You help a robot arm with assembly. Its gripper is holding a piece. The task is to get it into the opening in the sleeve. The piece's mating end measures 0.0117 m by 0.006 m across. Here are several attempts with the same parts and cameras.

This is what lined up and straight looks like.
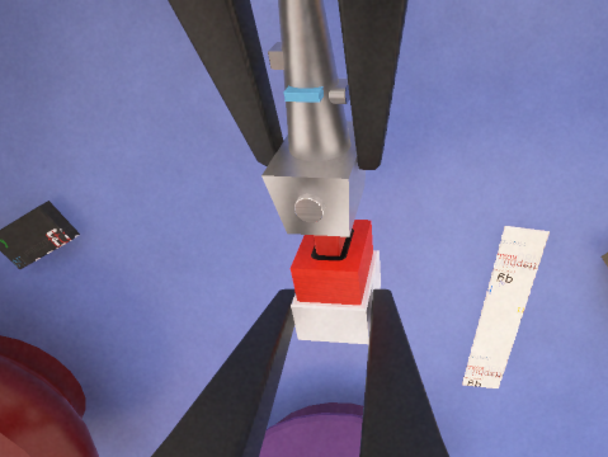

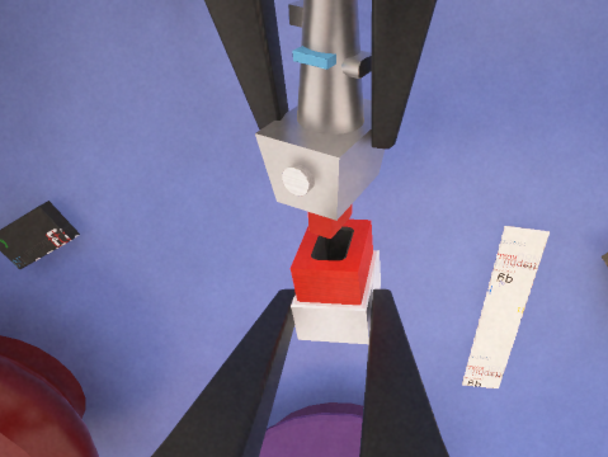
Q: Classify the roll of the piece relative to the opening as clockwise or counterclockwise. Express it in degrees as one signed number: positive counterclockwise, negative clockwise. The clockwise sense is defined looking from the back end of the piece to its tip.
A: -15.5
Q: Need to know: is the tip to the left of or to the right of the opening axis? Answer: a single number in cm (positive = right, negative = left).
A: +0.01
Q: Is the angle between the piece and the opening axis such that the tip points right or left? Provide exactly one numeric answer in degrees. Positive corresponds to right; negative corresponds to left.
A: -6.3
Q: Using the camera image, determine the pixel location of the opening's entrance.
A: (333, 242)
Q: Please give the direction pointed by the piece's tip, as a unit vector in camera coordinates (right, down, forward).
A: [-0.10, 0.71, 0.70]

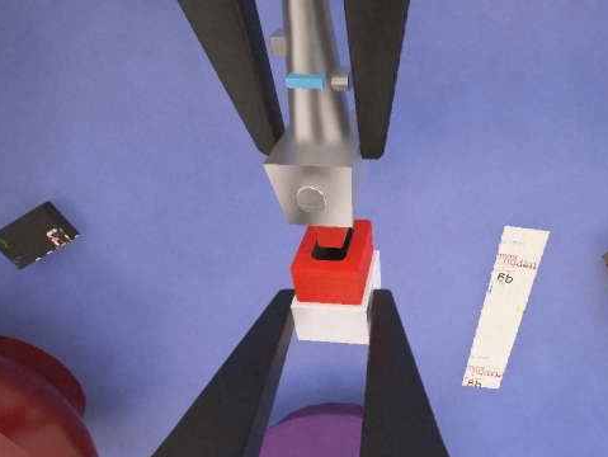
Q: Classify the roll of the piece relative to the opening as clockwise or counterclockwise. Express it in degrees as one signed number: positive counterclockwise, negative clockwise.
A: 0.0
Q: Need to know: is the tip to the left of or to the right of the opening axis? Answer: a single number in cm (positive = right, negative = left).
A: +0.08
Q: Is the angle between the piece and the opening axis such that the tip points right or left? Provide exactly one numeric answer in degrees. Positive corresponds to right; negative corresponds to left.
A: 0.0
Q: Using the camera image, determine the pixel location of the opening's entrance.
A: (333, 242)
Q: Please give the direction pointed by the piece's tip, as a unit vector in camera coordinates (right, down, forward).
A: [0.01, 0.72, 0.69]

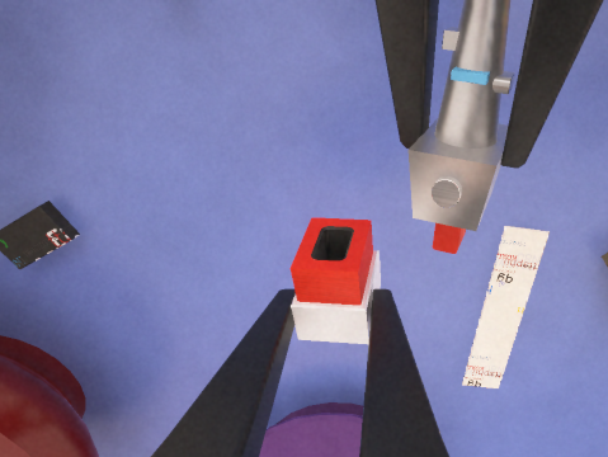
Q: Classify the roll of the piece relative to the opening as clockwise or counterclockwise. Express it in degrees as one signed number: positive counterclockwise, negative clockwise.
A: -12.1
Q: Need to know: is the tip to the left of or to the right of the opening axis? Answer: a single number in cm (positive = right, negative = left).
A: +2.89
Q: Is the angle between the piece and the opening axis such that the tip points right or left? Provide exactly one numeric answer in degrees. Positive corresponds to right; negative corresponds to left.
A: -5.1
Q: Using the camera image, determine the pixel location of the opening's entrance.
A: (333, 242)
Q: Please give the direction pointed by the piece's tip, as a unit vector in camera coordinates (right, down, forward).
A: [-0.07, 0.79, 0.61]

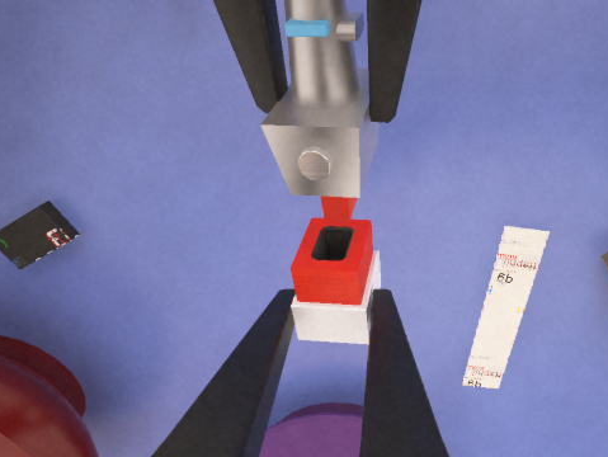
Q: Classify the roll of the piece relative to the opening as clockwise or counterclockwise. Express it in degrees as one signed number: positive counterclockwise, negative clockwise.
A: -1.4
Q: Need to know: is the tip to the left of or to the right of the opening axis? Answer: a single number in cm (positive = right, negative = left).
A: +0.32
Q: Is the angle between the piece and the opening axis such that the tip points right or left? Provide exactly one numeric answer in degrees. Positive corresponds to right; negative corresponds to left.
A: +1.1
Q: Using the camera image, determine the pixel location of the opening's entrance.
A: (333, 242)
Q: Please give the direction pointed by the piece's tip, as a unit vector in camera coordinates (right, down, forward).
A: [0.03, 0.69, 0.72]

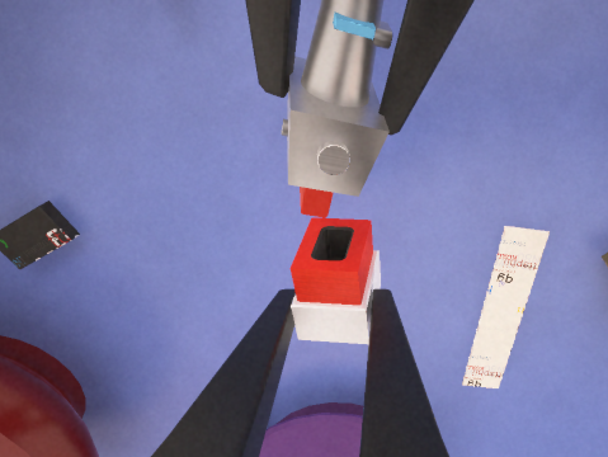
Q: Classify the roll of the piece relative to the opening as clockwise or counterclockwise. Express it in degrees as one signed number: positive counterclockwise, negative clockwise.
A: +15.8
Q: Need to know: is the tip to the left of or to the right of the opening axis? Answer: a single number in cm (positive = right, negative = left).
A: -0.33
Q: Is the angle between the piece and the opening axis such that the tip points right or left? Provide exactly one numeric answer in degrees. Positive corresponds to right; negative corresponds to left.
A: -17.4
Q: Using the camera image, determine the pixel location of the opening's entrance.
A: (333, 242)
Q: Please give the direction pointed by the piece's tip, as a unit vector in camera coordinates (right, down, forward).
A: [-0.29, 0.70, 0.65]

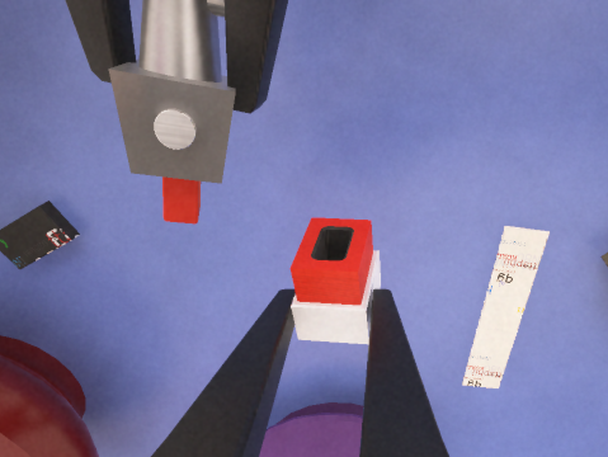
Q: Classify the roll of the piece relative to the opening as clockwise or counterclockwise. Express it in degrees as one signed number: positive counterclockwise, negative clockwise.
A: +22.0
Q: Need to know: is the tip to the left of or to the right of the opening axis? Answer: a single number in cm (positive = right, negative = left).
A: -3.00
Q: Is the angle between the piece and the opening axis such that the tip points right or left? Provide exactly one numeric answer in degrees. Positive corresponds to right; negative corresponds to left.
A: -16.8
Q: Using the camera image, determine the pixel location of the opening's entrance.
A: (333, 242)
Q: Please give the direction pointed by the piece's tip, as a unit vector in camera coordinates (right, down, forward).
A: [-0.20, 0.87, 0.45]

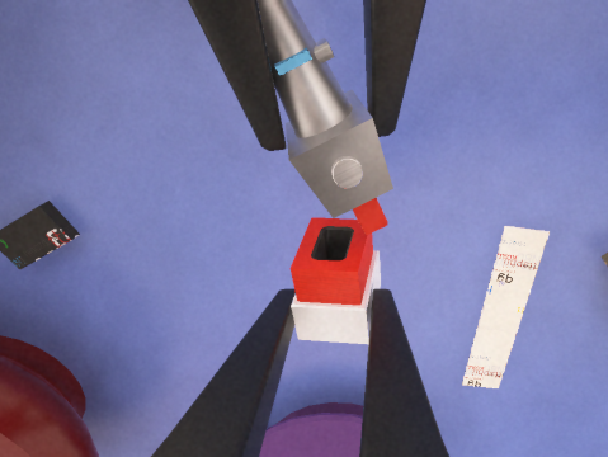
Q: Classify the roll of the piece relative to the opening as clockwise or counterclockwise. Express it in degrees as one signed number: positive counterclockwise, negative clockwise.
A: +20.0
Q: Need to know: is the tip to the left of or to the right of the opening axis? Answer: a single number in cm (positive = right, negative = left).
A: +1.03
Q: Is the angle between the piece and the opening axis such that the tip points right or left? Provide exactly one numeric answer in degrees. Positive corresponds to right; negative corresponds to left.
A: +20.7
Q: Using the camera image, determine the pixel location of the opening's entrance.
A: (333, 242)
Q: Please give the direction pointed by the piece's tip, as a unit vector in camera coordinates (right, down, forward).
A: [0.38, 0.70, 0.60]
